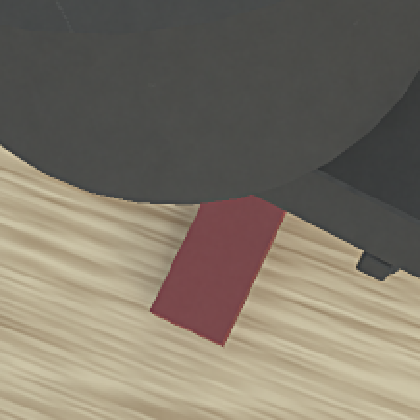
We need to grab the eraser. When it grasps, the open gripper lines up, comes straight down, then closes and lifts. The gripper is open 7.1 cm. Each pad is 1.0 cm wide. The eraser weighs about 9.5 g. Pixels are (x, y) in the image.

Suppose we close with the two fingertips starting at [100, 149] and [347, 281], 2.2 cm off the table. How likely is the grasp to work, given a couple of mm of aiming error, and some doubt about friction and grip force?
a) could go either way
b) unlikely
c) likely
b
